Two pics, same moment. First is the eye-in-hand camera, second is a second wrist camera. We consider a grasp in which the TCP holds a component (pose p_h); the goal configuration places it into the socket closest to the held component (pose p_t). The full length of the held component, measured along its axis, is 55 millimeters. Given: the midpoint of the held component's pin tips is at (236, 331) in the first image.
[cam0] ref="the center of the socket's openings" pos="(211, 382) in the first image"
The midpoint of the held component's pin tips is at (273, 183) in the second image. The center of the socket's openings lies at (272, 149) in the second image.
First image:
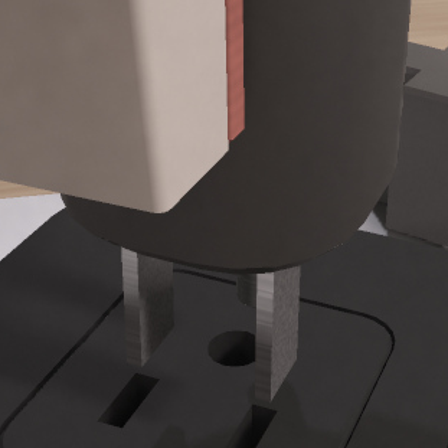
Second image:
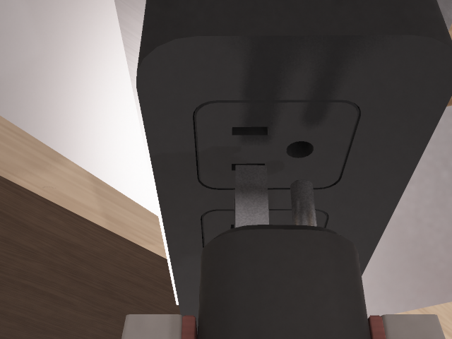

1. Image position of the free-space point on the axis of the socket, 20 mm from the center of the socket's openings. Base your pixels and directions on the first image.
(212, 213)
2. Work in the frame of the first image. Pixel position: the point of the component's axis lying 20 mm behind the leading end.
(237, 152)
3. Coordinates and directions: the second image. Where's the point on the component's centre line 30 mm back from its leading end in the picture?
(280, 322)
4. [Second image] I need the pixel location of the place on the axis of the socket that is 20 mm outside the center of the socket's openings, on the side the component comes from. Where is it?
(278, 231)
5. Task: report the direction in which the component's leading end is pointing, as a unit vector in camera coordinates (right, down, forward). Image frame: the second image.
[0.02, -0.82, 0.58]
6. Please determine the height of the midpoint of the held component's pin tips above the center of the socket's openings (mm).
7.2 mm
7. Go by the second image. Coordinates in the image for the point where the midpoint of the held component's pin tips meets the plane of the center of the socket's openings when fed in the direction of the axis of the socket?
(271, 157)
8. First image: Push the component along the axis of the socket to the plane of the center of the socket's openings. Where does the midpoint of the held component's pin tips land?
(235, 389)
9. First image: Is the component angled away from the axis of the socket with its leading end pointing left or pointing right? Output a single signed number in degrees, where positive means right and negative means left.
0
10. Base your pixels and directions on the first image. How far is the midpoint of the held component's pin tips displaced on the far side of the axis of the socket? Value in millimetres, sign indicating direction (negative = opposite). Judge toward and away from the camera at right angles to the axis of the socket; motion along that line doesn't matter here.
-1.1
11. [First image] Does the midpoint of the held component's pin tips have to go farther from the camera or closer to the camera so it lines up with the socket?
Farther
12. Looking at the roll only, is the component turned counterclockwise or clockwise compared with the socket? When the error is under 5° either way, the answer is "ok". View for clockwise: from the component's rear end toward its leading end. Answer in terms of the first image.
ok
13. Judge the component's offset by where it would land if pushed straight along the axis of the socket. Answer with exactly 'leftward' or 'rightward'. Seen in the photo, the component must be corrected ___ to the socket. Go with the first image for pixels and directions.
leftward
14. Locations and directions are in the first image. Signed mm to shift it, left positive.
2.3 mm
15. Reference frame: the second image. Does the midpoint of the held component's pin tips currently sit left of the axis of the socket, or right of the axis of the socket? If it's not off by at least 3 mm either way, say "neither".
neither
